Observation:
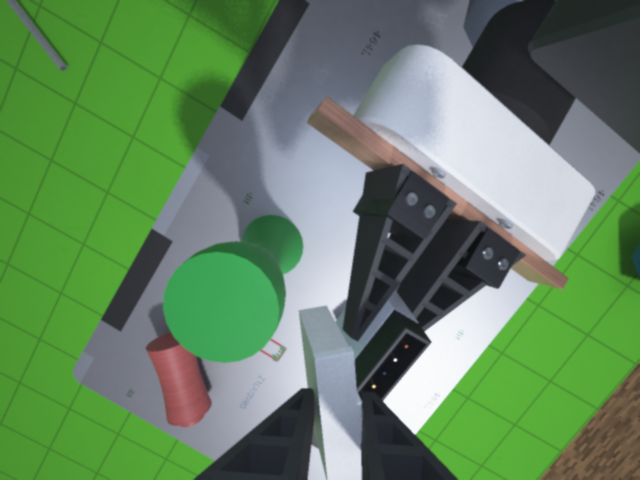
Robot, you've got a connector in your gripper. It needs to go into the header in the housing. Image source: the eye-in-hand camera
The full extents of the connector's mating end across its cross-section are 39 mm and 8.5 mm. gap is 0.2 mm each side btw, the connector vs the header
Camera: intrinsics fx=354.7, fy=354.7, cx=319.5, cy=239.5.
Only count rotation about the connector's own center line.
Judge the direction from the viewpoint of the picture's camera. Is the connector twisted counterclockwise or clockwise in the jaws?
counterclockwise
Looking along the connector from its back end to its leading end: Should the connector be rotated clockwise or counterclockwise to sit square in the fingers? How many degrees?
6° clockwise
